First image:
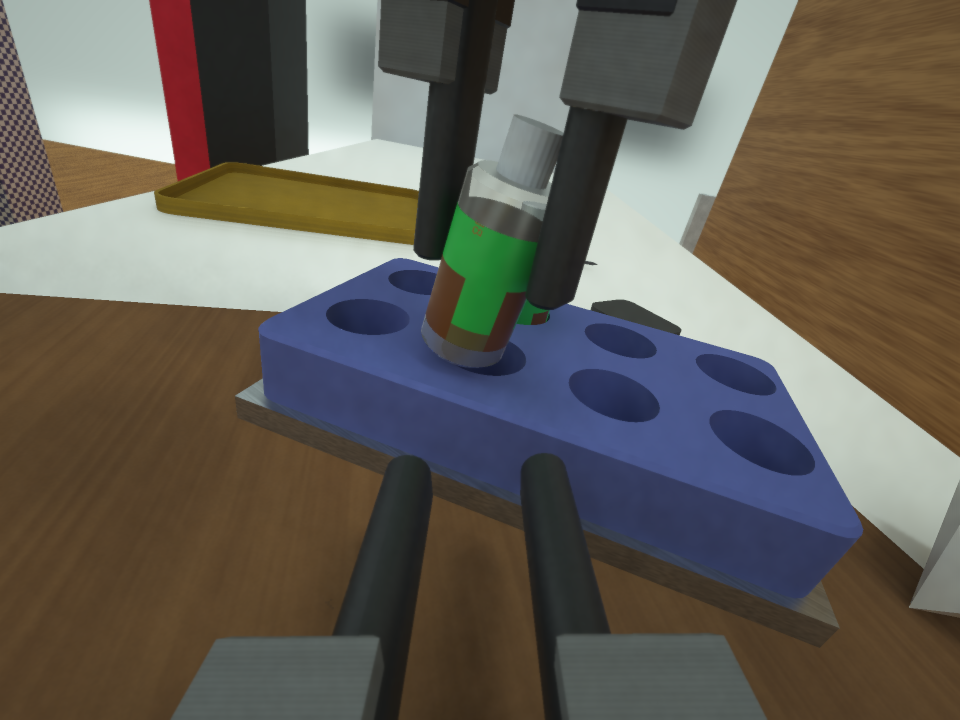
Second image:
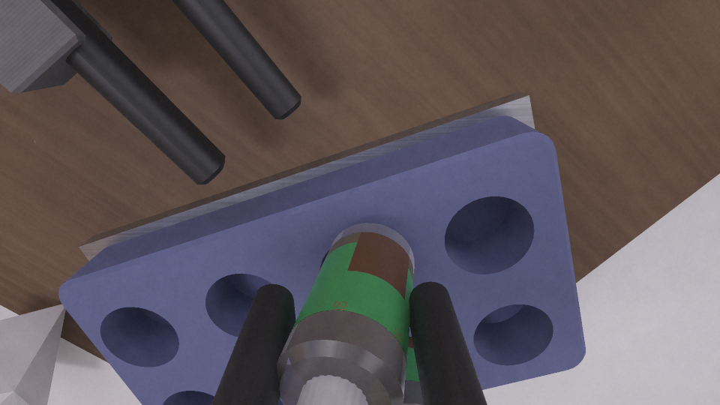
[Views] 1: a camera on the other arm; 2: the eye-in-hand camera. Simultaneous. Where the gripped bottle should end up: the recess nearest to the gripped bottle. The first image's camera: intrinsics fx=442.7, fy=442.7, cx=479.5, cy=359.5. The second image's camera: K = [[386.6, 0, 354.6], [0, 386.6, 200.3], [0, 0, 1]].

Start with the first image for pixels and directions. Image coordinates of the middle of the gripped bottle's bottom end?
(461,344)
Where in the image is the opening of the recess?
(484,352)
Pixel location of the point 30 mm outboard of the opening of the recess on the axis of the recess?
(502,262)
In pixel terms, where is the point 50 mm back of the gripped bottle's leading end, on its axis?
(520,181)
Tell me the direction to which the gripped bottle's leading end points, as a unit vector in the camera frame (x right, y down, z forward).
[-0.31, 0.77, 0.56]
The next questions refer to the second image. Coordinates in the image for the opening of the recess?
(361,274)
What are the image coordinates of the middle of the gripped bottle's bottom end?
(372,257)
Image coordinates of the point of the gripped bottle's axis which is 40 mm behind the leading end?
(345,356)
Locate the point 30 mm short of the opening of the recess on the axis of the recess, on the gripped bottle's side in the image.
(362,341)
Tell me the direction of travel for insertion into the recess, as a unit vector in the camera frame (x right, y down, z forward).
[0.01, -0.40, 0.92]
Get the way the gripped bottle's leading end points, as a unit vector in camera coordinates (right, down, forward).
[0.18, -0.40, 0.90]
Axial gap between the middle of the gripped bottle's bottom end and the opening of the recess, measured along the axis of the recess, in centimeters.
0.41 cm
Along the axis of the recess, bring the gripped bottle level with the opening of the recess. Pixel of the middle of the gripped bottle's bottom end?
(371,250)
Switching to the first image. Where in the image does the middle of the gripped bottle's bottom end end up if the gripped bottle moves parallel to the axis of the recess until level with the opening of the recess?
(459,356)
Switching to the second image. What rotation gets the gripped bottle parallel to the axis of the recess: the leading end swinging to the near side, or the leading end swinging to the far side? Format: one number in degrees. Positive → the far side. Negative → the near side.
0.3
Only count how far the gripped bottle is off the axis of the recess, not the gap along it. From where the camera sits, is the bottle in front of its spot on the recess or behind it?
in front
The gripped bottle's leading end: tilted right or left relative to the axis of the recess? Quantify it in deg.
Right, 10.0°
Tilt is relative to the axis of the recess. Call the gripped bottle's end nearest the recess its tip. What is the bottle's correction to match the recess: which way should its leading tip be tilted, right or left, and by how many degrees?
Left, 10.0 degrees
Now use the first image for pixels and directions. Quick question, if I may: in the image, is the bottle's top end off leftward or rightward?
It is off 8.7° rightward.
